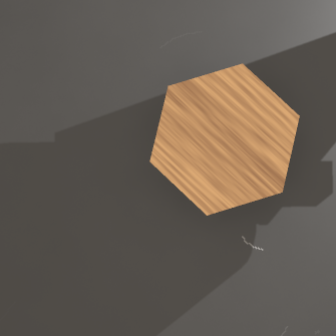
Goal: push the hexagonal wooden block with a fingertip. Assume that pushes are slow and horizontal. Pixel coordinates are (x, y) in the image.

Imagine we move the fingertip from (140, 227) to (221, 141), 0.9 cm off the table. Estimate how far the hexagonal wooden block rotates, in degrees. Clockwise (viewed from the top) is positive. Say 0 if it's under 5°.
0
